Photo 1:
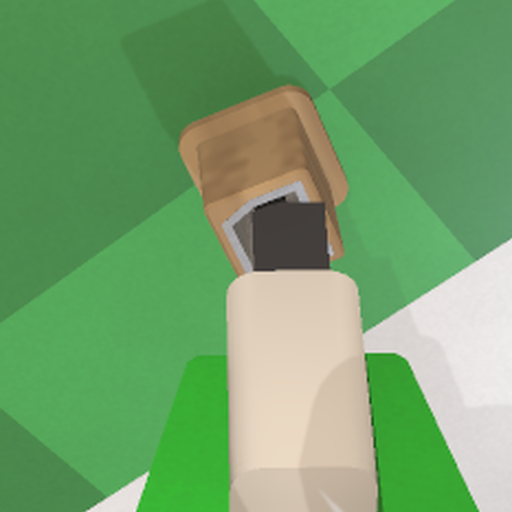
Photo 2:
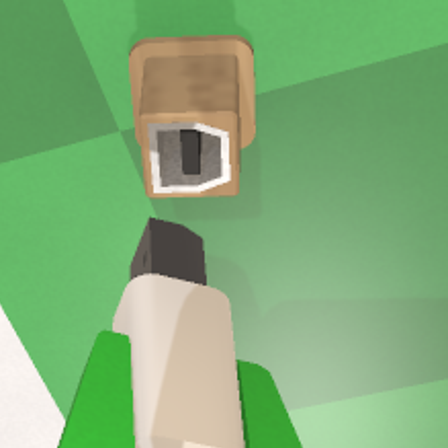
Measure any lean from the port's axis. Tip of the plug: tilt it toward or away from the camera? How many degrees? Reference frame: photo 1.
Away, 3°

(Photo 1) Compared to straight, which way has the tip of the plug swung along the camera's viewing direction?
Toward the camera

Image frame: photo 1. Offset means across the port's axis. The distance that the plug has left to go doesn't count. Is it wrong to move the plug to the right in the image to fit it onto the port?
Yes

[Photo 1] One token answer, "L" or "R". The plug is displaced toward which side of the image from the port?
R

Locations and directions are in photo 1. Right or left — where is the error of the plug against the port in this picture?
Right

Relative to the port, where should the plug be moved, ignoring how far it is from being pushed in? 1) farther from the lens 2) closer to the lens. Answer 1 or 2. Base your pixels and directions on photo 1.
1

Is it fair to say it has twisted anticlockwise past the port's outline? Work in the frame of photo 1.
No

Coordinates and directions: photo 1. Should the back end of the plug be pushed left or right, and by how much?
Right, 4°
